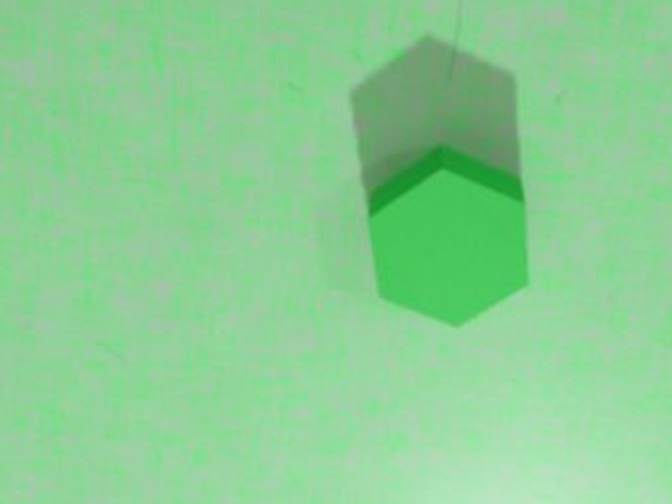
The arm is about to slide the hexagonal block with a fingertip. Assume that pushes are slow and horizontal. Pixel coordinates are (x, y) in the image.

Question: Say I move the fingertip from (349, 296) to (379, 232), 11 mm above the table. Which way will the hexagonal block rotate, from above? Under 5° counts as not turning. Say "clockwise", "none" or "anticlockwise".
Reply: clockwise
